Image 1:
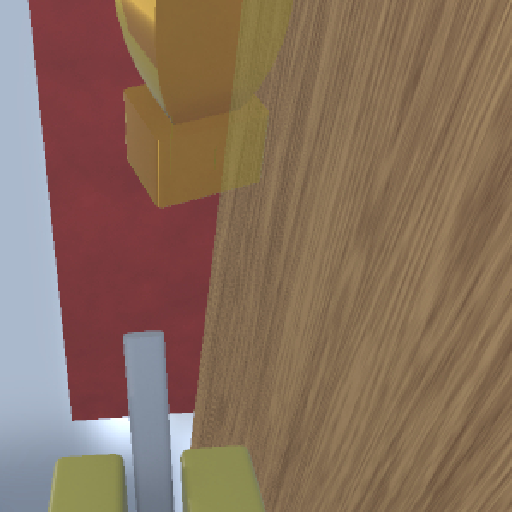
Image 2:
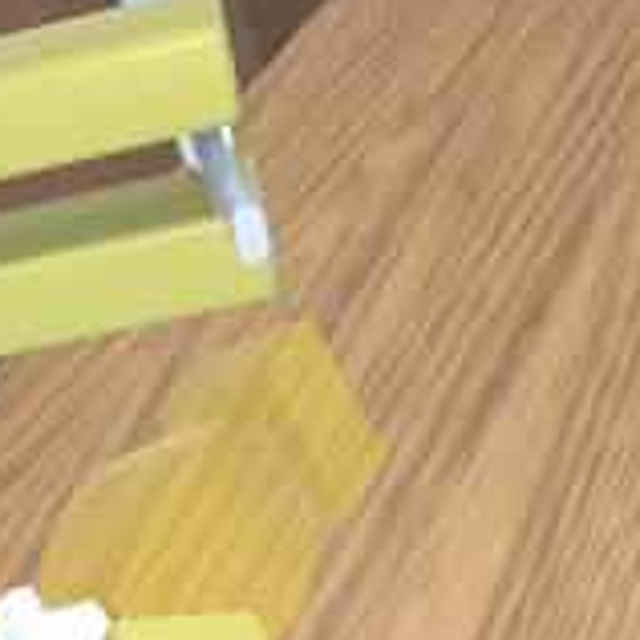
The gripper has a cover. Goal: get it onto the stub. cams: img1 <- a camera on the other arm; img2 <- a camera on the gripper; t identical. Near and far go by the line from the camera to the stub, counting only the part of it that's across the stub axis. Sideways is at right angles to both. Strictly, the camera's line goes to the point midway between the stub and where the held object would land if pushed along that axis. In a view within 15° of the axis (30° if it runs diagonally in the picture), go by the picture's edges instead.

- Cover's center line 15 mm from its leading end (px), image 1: [196, 77]
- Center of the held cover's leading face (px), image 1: [192, 169]
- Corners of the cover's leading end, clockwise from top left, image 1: [125, 157], [224, 132], [262, 182], [157, 210]
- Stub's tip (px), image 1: [143, 334]
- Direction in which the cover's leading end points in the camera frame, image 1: [0.00, 0.58, 0.82]
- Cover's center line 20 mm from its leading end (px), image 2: [214, 514]
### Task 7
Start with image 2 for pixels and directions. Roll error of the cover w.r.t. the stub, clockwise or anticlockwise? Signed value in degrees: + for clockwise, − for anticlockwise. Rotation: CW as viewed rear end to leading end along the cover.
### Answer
-18
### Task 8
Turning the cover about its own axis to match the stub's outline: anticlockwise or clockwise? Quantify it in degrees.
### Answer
18° clockwise
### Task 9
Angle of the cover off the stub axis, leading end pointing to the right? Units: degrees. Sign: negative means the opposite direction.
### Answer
33
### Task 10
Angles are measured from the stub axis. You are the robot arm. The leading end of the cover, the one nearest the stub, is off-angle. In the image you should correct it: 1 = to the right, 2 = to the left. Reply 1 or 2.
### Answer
2
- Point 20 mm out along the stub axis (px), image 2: [280, 298]
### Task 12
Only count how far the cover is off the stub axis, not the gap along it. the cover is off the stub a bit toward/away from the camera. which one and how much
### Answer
away, 9 mm
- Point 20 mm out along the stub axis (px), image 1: [135, 211]
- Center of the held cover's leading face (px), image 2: [296, 405]
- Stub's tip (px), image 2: [250, 234]
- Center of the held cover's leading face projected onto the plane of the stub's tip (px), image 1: [198, 333]
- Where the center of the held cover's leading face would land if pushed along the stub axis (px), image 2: [256, 312]
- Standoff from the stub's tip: 26 mm
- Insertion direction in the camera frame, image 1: [0.06, 0.93, 0.37]
